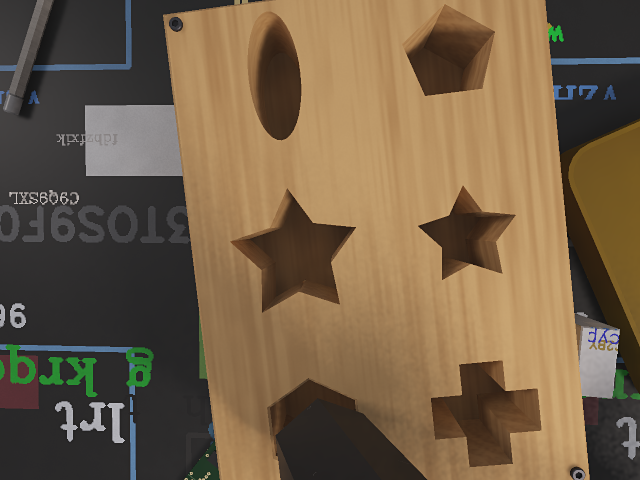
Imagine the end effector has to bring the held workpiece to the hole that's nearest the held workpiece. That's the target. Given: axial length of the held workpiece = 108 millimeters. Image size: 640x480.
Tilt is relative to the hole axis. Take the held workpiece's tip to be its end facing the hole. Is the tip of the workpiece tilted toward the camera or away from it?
away
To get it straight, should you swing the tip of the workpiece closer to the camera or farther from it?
closer
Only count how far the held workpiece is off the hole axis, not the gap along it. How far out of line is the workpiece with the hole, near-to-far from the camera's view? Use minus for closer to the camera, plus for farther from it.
+1.5 mm
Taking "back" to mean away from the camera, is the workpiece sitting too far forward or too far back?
too far back
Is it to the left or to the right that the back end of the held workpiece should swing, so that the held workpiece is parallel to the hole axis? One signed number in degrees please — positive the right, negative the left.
-19
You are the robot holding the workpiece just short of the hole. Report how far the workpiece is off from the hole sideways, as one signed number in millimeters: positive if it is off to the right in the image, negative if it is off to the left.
+3.7 mm
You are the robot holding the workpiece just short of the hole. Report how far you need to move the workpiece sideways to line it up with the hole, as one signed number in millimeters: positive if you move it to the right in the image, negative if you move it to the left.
-3.7 mm
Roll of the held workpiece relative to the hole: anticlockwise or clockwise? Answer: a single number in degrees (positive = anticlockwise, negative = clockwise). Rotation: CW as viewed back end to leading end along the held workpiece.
0
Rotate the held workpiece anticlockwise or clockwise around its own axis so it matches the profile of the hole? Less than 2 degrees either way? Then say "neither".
neither
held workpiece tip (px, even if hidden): (322, 448)
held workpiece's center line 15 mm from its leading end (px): (335, 469)
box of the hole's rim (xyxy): [270, 383, 359, 474]
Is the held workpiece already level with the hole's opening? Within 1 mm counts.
no
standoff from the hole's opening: 1.17 cm
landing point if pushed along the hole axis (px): (323, 433)
